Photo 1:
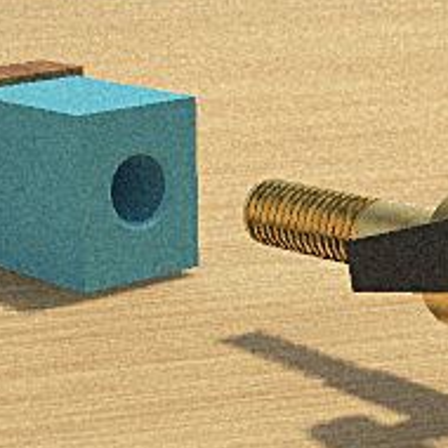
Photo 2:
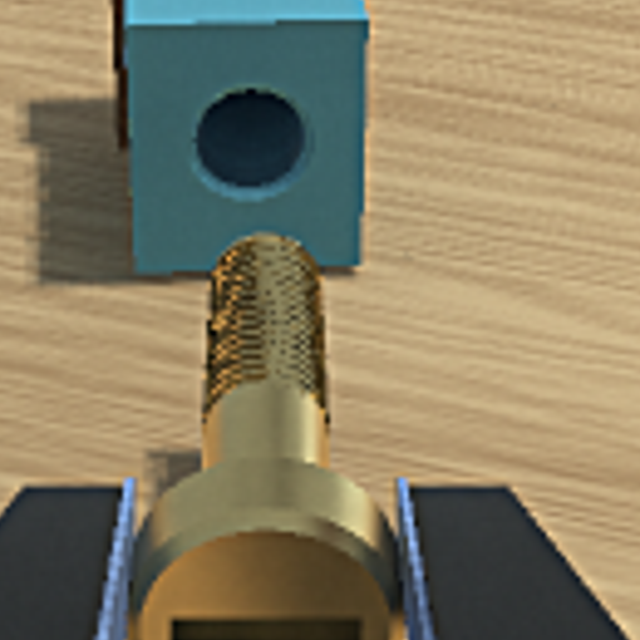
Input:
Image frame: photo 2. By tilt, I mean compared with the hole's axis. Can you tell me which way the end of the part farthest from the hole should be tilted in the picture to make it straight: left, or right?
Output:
Right
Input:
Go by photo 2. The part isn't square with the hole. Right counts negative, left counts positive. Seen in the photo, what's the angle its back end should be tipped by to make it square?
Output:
-4°
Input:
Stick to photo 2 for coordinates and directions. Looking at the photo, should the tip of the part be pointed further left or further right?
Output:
It should be pointed further left.
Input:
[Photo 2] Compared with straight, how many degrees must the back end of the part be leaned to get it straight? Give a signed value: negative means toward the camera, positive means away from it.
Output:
+2°
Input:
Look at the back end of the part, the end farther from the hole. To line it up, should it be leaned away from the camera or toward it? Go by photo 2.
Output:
Away
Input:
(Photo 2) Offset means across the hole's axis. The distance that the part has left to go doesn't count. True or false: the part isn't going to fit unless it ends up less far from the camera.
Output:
False
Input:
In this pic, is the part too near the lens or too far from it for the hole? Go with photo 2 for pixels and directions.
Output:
Too near
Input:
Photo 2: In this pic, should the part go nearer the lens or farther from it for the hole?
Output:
Farther
